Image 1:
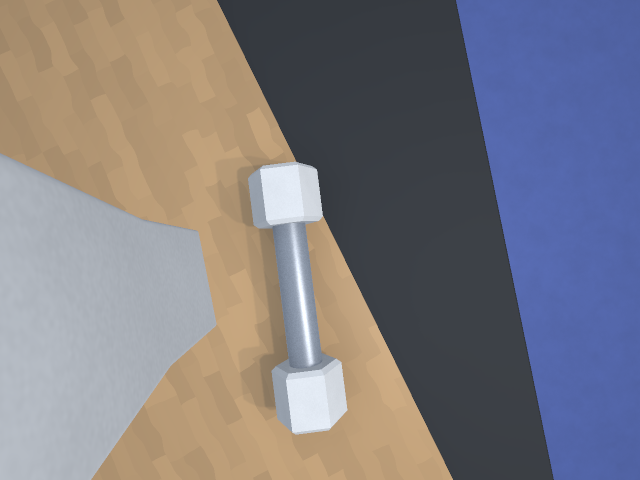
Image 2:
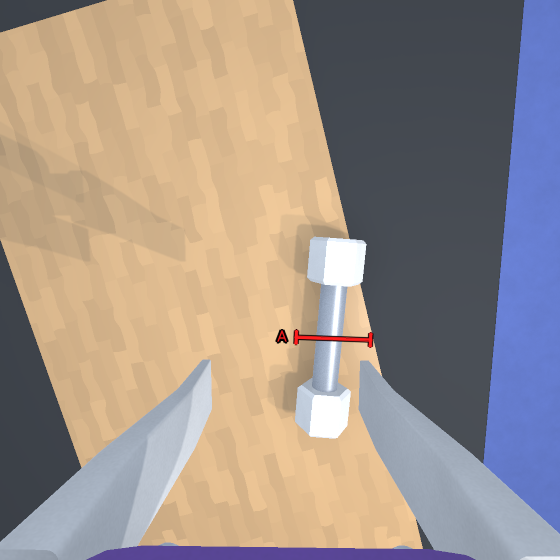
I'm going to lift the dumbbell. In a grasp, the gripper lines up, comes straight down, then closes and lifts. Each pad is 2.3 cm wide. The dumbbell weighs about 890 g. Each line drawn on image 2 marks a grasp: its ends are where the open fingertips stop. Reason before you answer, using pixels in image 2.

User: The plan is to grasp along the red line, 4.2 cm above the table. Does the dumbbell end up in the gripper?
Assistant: Open fingertips: [296, 337] and [370, 339]
Way in: clear.
Between the pads: nothing. They close 0.8 cm short of it.
Answer: No
